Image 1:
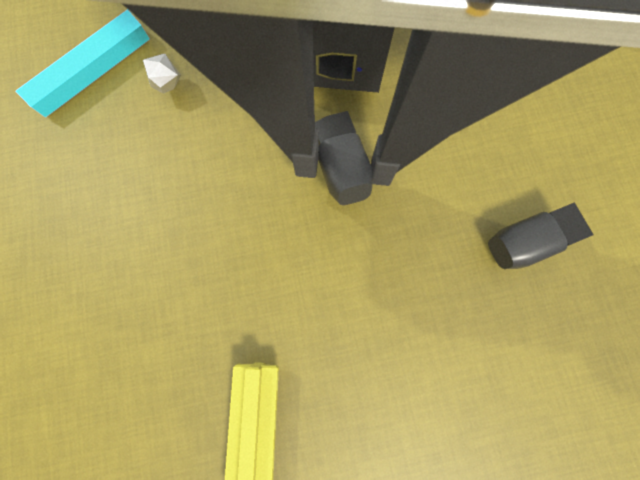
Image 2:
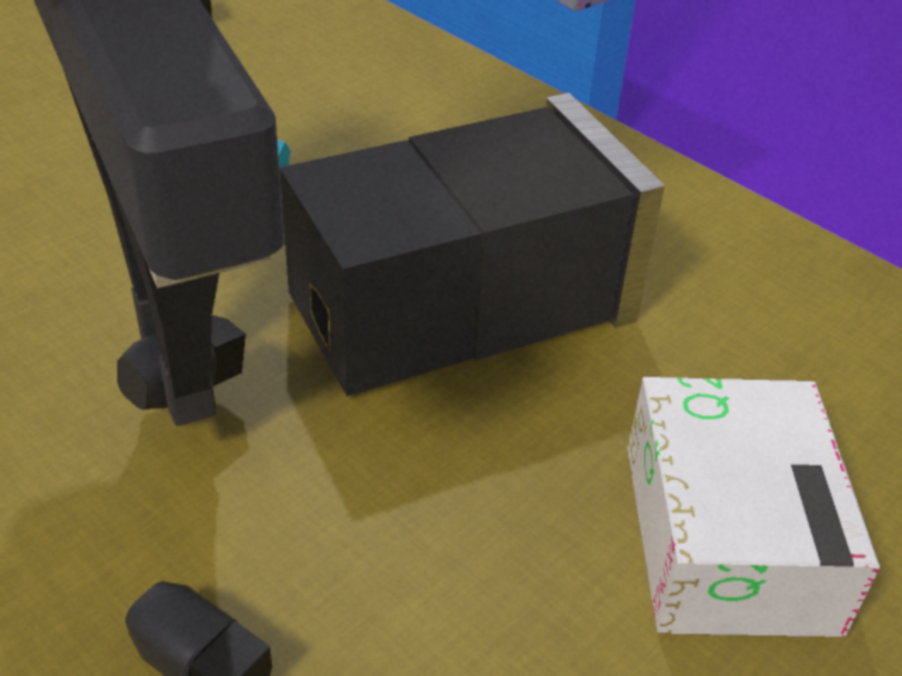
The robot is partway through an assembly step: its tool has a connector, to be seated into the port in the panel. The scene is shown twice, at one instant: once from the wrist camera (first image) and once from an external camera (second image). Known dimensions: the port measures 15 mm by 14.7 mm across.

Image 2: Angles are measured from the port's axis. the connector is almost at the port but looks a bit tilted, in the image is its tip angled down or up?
its tip is angled up.

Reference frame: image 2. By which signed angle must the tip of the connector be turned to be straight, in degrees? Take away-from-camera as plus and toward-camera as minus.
-23°
